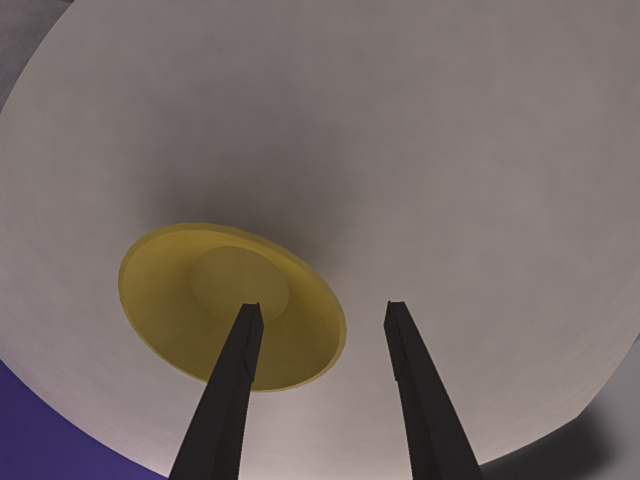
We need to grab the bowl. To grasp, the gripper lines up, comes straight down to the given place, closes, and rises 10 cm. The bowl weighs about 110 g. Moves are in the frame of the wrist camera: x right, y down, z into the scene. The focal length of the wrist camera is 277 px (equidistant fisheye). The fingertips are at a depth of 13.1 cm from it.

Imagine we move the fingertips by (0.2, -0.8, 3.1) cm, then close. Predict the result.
It swings in the fingers, since they grip too far from its center of mass.

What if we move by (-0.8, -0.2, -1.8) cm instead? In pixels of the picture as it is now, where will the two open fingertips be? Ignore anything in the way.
(235, 321) and (376, 321)
